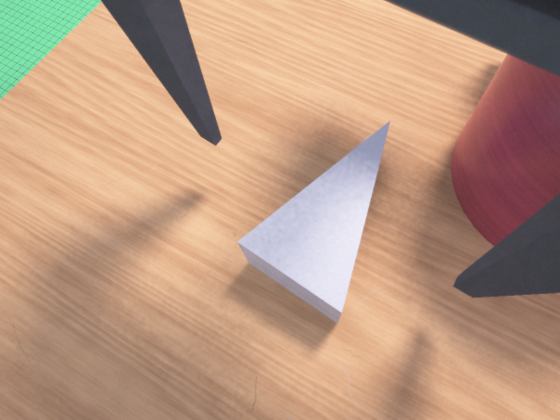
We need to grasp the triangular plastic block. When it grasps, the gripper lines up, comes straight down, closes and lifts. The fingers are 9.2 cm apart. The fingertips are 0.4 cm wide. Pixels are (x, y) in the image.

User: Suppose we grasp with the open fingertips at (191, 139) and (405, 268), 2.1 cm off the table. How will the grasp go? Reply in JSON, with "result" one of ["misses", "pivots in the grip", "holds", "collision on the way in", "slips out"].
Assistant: {"result": "holds"}
